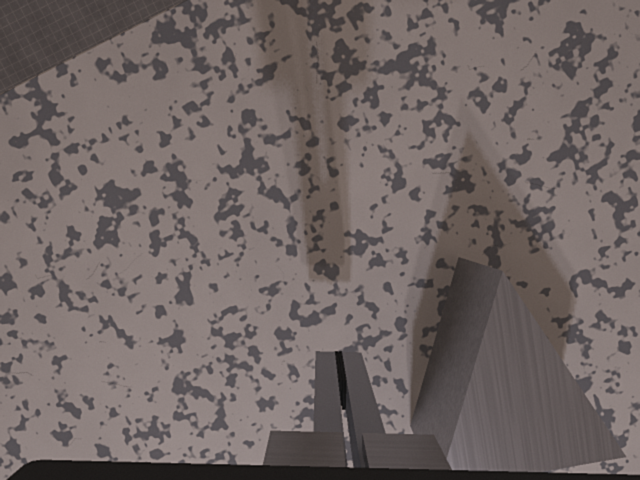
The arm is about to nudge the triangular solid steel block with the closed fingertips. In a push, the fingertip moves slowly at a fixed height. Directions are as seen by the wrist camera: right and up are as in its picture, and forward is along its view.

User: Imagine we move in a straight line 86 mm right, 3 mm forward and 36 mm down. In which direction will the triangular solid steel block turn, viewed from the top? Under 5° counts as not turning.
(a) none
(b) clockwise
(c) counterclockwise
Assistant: c
